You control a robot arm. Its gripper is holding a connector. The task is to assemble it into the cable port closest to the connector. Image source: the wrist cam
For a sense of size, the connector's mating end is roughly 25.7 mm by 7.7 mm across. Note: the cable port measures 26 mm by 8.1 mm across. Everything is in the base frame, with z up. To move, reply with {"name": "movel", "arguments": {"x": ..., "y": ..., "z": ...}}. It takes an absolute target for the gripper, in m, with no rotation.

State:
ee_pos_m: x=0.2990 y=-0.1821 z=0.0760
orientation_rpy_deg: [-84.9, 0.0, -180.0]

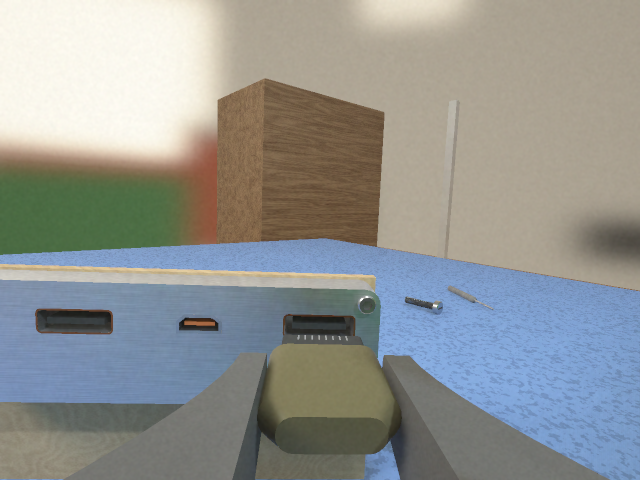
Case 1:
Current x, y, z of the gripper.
x=0.2990 y=-0.1821 z=0.0760
